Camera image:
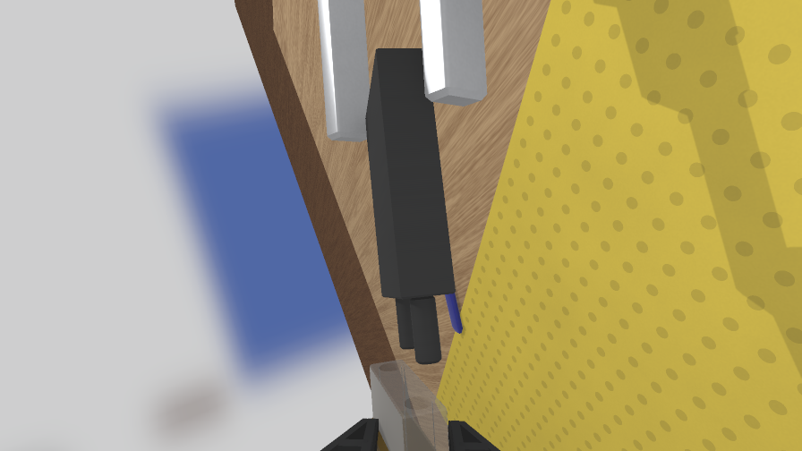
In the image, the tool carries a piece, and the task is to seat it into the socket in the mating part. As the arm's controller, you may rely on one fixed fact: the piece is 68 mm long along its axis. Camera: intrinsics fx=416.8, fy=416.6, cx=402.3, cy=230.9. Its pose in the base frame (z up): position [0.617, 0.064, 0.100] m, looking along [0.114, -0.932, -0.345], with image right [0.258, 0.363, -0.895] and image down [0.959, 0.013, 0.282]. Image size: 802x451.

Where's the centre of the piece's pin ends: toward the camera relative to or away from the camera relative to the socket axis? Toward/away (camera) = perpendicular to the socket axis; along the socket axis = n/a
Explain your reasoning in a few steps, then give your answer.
Tip at (418, 354), socket at (402, 382)
Gap along the axis ≈ 7.2 mm
Pushed straight in, it lands at (420, 383)
Its miss has a component of 1.8 px toward the camera
Scale that way ≈ 1.65 px/mm
Offset = 1.8 / 1.65 = 1.1 mm
=> toward

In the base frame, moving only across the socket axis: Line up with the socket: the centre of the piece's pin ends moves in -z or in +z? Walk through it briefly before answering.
Move right ≈ -4.4 mm, along [0.20, 0.36, -0.91]
Move away from the camera ≈ 1.1 mm, along [0.08, -0.93, -0.35]
z: -4.4 × -0.91 + 1.1 × -0.35 = 3.6 mm
=> +z

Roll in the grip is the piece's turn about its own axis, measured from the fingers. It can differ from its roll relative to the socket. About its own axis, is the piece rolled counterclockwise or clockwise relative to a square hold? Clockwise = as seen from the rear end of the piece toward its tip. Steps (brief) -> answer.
Across its tip, its midline runs from (407, 355) to (429, 352)
Square in the fingers, that would run from (409, 356) to (427, 352)
So it's rolled about 28° clockwise
=> clockwise

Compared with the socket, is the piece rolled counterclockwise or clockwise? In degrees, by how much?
clockwise, 7°

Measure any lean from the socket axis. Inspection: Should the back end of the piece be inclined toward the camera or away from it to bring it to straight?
The back end should be inclined 10° toward the camera.

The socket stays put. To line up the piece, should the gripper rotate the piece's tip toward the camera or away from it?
Rotate the tip 10° away from the camera.

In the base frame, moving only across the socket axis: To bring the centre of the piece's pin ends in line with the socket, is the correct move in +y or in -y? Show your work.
Move right ≈ -4.4 mm, along [0.20, 0.36, -0.91]
Move away from the camera ≈ 1.1 mm, along [0.08, -0.93, -0.35]
y: -4.4 × 0.36 + 1.1 × -0.93 = -2.6 mm
=> -y

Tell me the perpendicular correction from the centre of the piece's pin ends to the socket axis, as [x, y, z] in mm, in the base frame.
[-0.8, -2.6, 3.6]

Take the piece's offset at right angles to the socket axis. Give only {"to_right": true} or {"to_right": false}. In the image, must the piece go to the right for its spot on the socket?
{"to_right": false}

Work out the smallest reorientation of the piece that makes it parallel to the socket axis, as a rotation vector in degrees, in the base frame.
[2, 1, -10]

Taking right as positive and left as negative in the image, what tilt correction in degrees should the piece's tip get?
-2°

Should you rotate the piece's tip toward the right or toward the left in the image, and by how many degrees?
Toward the left, 2°

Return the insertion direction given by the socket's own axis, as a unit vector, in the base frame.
[0.98, 0.00, 0.21]
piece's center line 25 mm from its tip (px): (408, 251)
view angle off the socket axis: 68°
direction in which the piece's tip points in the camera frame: [0.10, 0.99, -0.13]
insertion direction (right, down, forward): [0.06, 1.00, 0.04]
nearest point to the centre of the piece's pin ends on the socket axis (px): (400, 353)
